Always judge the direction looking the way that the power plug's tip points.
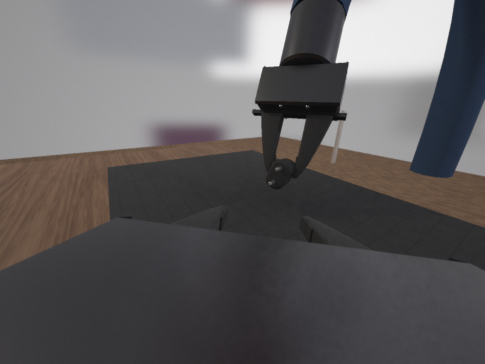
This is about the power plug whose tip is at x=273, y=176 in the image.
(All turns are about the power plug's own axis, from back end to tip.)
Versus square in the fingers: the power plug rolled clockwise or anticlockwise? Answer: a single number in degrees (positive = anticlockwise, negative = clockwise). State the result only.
18
